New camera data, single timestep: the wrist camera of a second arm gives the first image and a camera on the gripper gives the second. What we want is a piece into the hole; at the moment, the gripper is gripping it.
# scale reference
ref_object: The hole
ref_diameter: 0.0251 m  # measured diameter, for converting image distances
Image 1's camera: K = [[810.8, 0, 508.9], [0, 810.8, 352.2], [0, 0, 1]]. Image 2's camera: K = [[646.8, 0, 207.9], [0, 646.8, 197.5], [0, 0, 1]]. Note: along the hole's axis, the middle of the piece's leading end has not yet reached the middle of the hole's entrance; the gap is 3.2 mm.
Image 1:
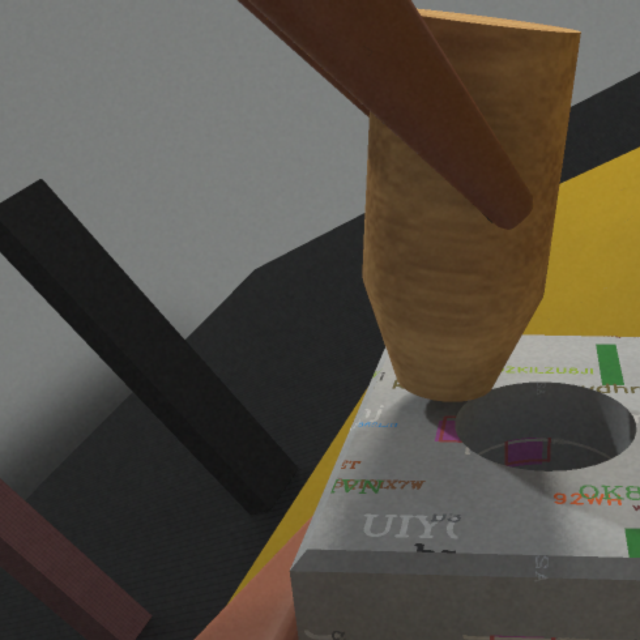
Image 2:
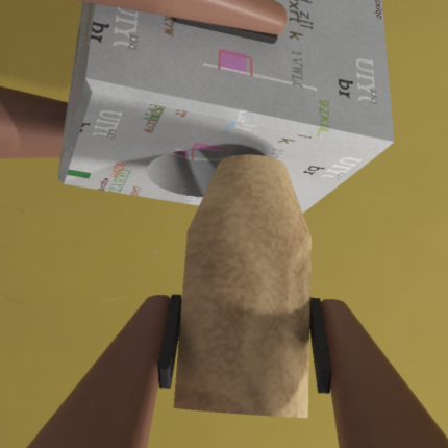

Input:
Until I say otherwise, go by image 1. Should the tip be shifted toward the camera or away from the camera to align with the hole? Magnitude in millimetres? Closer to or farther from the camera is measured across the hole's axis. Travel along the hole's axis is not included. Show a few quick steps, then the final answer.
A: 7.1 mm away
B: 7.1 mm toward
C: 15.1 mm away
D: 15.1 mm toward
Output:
Image 1: tip at [445, 378], hole at [545, 422]
Image 2: tip at [252, 167], hole at [202, 175]
Let g be the gap along the axis, d the offset away from image 1's camera, and s the offset to the right in image 1
s ≈ -14.1 mm
In image 1 it looks 5.8 mm out along the axis: 0.87 g + 0.49 d + 0.03 s = 5.8
In image 2 it looks 10.3 mm across the axis (right is positive): 0.97 d - 0.24 s = 10.3
Solving: g = 3.1 mm, d = 7.1 mm
=> B

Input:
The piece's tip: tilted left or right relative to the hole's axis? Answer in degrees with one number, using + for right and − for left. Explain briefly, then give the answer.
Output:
Tip at [445, 378]
30 mm back along its center line: [464, 171]
If it were straight, that would be at [438, 170]
The difference has a component of 25.6 px right
At about 7.74 px/mm, that's 25.6 / 7.74 = 3.3 mm
Its tail end leans asin(3.3 / 30) = 6° that way, so its tip points left
=> -6

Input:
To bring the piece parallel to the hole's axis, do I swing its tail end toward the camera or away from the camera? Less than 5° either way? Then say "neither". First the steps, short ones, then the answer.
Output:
If it were straight, the piece would be seen about 64° from end-on
It's seen about 64° from end-on
Its tail end leans 64 - 64 = 0°
=> neither

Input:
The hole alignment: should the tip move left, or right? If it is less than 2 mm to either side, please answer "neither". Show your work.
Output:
Tip at [445, 378], hole at [545, 422]
Gap along the axis ≈ 3.2 mm
Pushed straight in, it lands at [445, 398]
Its miss has a component of 99.3 px left
Scale that way ≈ 7.03 px/mm
Offset = 99.3 / 7.03 = 14.1 mm
=> Right
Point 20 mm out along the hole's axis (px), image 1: [549, 285]
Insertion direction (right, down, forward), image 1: [0.00, 0.91, 0.41]
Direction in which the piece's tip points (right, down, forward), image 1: [-0.11, 0.91, 0.41]
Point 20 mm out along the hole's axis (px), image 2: [198, 259]
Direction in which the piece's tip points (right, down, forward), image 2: [0.07, -0.95, 0.29]
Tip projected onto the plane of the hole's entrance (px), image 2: [252, 153]

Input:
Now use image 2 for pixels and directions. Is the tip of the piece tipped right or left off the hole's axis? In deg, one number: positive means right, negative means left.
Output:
+2

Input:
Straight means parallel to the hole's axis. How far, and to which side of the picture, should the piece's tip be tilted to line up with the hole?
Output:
2° to the left

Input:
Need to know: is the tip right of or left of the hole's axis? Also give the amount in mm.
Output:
10.8 mm right

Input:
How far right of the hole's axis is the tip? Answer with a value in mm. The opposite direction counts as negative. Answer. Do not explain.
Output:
+10.8
